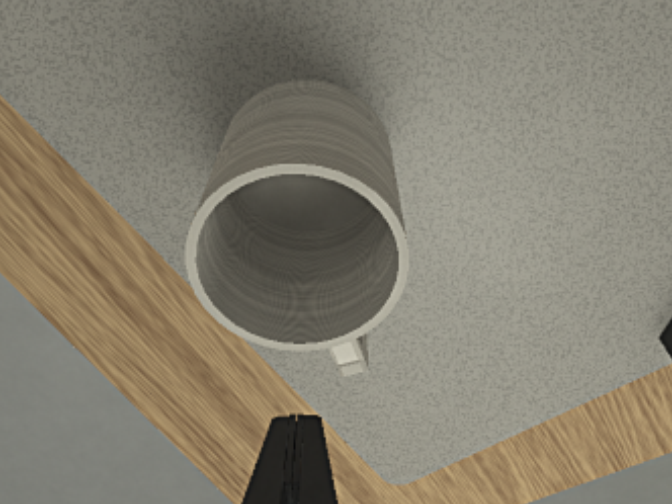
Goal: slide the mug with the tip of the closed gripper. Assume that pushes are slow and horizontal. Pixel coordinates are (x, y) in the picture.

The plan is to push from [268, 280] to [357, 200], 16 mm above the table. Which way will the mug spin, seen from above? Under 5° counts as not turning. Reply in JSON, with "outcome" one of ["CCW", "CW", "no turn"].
{"outcome": "CCW"}
